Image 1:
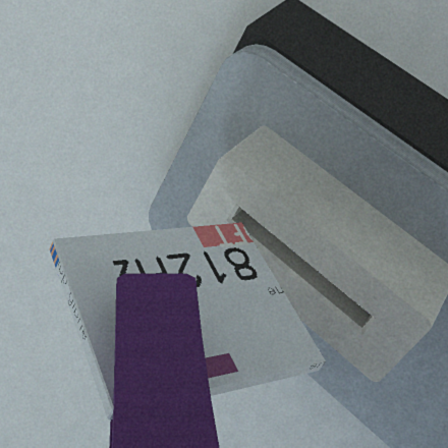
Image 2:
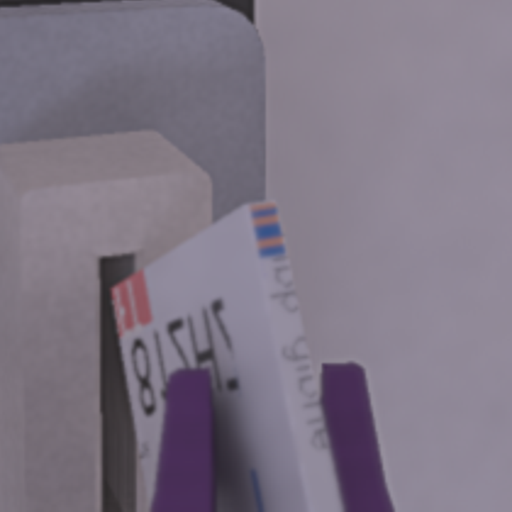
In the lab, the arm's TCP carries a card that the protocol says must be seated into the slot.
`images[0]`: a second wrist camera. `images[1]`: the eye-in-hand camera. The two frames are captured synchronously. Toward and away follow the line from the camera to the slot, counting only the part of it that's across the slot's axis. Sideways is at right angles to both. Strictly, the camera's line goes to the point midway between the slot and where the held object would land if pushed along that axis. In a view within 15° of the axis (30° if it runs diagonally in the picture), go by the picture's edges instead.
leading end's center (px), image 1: [278, 290]
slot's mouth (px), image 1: [297, 267]
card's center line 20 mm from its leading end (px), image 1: [161, 308]
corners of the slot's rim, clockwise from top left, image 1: [237, 208], [371, 318], [360, 330], [230, 220]
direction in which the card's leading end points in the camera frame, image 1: [0.86, 0.05, 0.51]
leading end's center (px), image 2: [150, 441]
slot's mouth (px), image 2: [120, 402]
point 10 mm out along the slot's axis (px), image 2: [155, 458]
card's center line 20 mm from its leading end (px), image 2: [235, 419]
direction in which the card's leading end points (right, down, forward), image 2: [-0.36, 0.39, 0.85]
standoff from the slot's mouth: 0.71 cm
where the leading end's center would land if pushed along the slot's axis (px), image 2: [125, 402]
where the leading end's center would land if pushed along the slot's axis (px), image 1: [299, 265]
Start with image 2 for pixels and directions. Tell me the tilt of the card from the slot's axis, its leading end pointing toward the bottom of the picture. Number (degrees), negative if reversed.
29
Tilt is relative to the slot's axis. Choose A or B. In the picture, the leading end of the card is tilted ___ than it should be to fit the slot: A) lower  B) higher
A
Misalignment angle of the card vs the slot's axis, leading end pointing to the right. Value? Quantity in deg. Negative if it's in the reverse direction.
-2
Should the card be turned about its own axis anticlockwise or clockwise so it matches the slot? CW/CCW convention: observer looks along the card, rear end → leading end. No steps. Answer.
clockwise
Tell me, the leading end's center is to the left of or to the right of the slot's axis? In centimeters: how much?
right, 0.05 cm
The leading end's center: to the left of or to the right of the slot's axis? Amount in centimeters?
right, 0.05 cm
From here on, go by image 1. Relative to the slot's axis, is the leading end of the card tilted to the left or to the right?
right
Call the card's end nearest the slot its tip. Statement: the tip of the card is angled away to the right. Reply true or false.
true
